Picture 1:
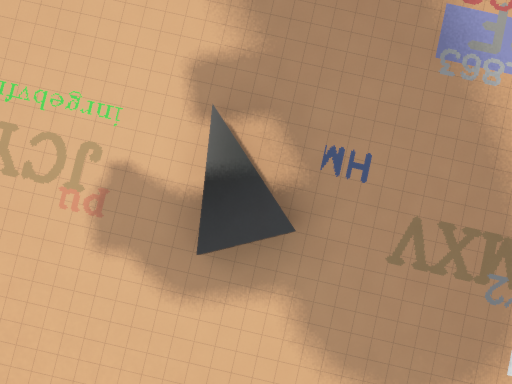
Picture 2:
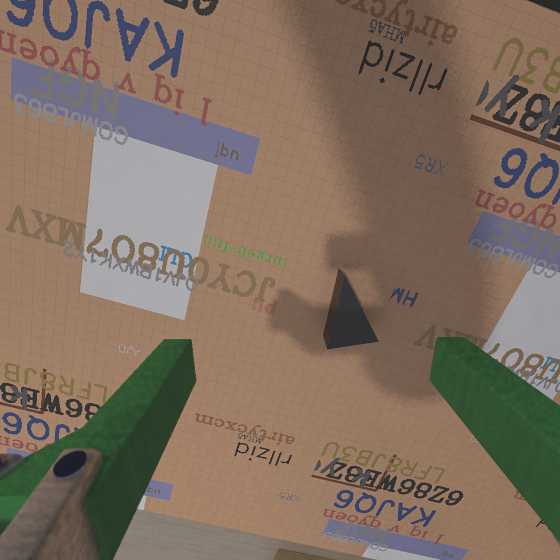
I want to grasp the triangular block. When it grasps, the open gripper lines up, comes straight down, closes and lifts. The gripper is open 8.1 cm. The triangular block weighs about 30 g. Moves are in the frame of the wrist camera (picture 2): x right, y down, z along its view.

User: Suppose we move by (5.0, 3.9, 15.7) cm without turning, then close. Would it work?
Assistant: No.

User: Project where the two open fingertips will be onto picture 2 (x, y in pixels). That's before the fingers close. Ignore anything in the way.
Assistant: (302, 353) and (391, 352)
